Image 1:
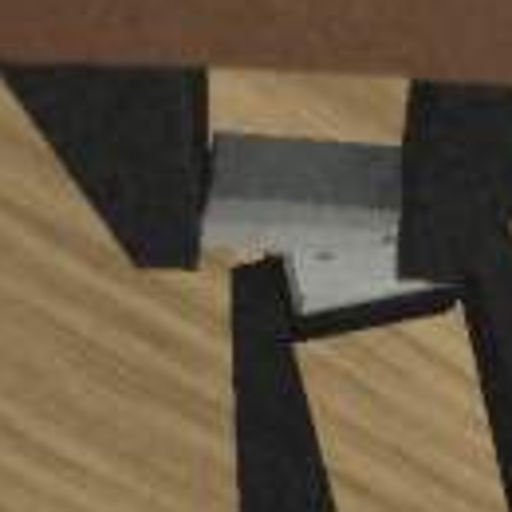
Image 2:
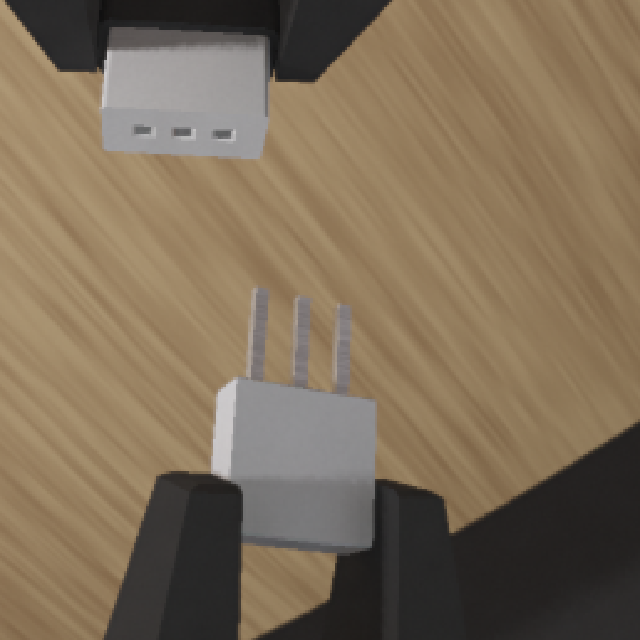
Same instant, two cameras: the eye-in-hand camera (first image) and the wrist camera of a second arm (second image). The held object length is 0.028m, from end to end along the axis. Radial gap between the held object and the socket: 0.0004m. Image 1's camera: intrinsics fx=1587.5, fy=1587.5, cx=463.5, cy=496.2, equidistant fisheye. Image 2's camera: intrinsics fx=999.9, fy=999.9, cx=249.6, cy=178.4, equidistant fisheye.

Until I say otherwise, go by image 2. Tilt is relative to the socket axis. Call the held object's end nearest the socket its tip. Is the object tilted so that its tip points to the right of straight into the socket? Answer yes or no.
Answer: yes
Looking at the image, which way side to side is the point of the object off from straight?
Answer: Right
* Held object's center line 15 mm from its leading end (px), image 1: (291, 211)
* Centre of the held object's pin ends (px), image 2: (302, 299)
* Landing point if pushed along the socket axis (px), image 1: (268, 296)
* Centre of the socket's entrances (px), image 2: (183, 133)
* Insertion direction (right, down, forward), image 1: [-0.15, 0.08, 0.99]
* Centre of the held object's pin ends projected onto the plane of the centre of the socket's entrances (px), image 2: (298, 120)
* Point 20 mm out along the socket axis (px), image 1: (397, 189)
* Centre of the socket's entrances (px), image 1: (378, 234)
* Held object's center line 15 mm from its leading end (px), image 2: (295, 426)
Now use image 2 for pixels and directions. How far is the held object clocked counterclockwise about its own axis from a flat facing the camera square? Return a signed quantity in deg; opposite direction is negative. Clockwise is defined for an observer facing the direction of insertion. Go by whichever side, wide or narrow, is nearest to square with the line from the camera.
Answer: -22
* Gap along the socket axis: 23.9 mm
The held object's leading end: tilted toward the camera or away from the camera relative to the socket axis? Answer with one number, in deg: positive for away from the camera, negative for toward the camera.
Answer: 1
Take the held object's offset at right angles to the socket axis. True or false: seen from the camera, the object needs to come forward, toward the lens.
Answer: False
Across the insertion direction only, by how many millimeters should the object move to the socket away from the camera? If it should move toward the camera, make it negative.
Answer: +3.5 mm
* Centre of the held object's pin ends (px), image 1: (275, 249)
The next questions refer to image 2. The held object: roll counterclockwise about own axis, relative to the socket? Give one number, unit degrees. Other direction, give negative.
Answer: -15
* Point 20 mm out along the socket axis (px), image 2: (177, 278)
